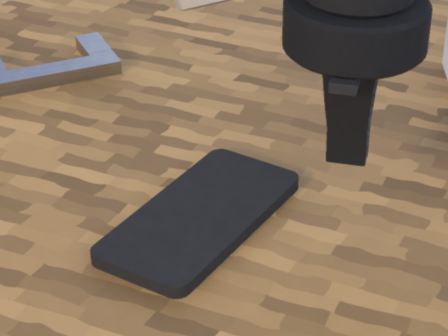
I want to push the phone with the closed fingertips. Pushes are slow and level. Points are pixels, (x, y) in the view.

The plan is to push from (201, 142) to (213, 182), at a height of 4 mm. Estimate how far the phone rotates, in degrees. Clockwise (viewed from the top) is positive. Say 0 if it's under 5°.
19
